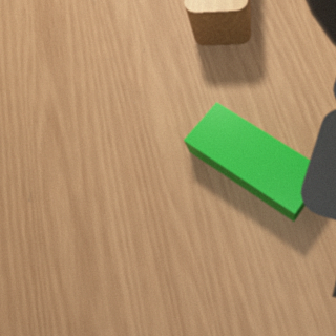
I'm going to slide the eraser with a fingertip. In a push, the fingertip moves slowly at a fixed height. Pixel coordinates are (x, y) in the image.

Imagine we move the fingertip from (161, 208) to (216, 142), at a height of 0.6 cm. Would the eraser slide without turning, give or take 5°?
No.
